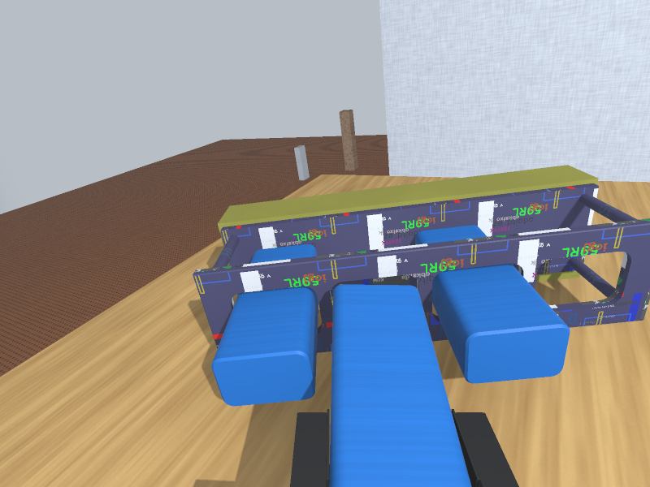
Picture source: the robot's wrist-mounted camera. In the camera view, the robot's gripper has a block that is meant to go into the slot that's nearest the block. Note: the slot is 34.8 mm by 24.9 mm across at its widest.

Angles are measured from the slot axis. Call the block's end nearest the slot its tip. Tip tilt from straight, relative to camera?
6.6° toward the camera.

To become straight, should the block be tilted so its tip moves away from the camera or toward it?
It should be tilted so its tip moves away from the camera.

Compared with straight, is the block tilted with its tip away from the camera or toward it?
It's tilted with its tip toward the camera.

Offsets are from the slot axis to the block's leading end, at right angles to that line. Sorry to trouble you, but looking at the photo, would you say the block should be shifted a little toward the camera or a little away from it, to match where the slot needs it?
away

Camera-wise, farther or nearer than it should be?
Nearer

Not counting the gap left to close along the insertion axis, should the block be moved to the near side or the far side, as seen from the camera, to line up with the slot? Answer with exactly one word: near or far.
far

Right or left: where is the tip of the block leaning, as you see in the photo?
right

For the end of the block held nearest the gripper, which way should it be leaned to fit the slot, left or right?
right

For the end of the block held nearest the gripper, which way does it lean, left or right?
left

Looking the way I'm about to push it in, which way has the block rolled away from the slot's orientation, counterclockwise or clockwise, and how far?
Clockwise, 7.2°.
